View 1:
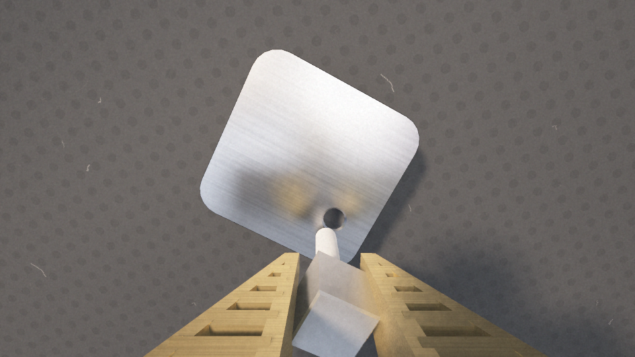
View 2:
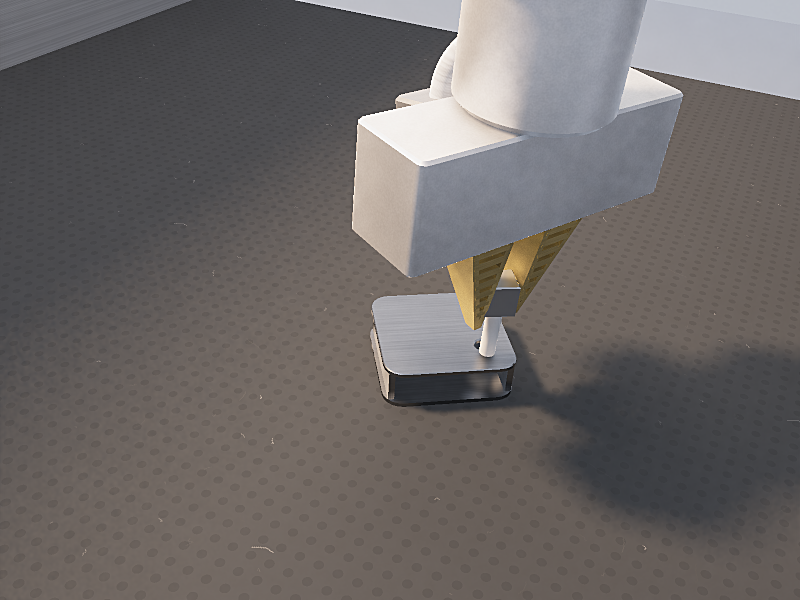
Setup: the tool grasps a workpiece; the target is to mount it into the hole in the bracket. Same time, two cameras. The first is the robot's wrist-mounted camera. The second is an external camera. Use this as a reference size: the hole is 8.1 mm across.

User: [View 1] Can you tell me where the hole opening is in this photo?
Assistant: (334, 219)

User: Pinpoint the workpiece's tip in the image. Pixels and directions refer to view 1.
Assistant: (325, 237)

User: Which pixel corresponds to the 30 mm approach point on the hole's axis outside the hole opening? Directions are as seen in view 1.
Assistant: (341, 260)

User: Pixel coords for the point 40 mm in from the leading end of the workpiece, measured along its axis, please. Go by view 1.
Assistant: (333, 322)

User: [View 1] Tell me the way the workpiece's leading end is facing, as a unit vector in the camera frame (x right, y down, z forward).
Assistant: [-0.01, -0.23, 0.97]

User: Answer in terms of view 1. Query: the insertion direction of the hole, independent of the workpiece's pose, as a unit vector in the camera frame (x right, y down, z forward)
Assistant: [0.00, -0.18, 0.98]

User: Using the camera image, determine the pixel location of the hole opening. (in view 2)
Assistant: (482, 344)

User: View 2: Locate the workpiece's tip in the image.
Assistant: (486, 351)

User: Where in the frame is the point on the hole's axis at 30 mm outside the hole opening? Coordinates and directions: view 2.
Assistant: (489, 293)

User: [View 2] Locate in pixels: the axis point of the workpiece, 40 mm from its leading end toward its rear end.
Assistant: (500, 283)

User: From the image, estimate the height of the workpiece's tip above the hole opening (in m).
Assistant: 0.001 m

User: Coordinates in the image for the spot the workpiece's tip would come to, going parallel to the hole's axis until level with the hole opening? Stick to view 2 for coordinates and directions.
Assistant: (486, 353)

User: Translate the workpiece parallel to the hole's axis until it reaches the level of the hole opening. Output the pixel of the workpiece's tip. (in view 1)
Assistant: (325, 235)

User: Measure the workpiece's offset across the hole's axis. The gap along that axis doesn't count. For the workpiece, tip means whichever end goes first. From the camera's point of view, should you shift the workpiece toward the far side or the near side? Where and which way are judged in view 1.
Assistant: The near side

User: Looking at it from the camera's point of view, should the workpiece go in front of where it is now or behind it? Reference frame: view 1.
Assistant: front

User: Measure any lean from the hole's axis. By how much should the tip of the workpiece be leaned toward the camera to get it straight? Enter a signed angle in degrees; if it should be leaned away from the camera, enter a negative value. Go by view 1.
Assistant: -2.6°

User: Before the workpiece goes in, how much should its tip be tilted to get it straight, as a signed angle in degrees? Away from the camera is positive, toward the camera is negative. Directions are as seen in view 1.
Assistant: +2.6°

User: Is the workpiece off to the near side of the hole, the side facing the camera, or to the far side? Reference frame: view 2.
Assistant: near

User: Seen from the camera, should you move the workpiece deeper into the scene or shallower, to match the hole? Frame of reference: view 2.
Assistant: Deeper
